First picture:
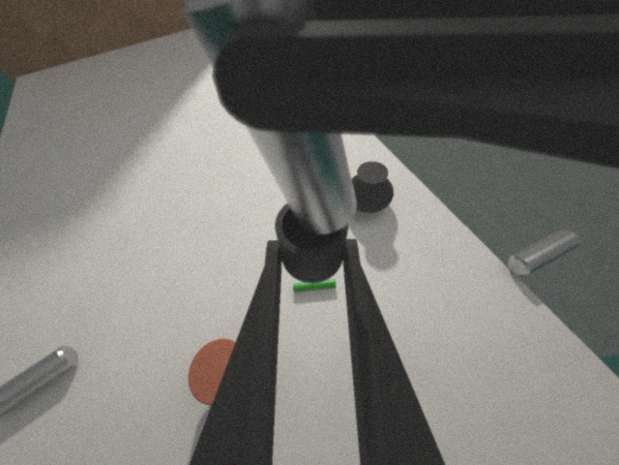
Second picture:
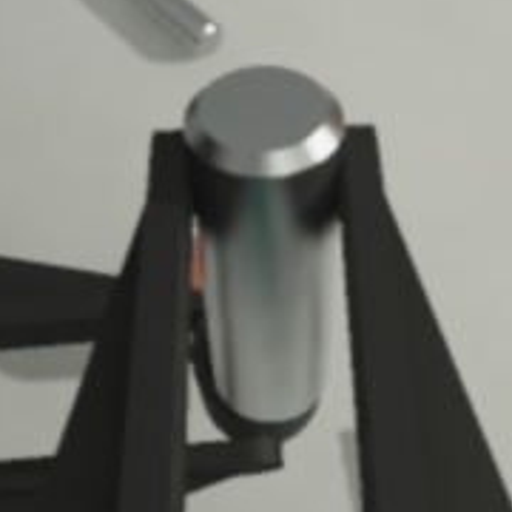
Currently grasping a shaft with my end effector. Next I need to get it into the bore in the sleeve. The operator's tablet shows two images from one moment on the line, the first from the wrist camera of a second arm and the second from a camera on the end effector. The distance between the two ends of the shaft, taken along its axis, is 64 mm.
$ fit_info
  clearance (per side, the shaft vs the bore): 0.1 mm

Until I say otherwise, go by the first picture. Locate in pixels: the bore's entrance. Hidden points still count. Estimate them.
(311,223)
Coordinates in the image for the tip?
(326,211)
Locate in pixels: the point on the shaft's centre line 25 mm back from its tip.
(305,155)
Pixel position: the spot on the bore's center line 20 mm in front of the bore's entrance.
(310,183)
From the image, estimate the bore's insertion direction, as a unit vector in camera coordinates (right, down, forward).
[0.02, 0.54, 0.84]
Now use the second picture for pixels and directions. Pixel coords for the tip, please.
(271,372)
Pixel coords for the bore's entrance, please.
(259,351)
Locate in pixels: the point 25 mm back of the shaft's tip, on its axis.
(269,289)
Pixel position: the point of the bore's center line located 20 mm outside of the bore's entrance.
(257,315)
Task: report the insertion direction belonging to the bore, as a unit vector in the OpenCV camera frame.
[-0.01, 0.55, 0.84]
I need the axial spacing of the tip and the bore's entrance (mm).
4.2
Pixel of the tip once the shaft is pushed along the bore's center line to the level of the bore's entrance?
(271,378)
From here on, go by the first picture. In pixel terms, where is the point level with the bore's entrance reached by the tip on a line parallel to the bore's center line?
(326,218)
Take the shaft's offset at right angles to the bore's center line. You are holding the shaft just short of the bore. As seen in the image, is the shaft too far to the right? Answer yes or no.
Yes
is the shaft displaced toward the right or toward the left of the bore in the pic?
toward the right
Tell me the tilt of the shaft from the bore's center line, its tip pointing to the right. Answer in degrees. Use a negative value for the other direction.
14.9
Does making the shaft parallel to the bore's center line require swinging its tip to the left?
Yes
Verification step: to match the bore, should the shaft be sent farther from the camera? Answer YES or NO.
NO
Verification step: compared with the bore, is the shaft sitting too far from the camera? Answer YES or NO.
YES
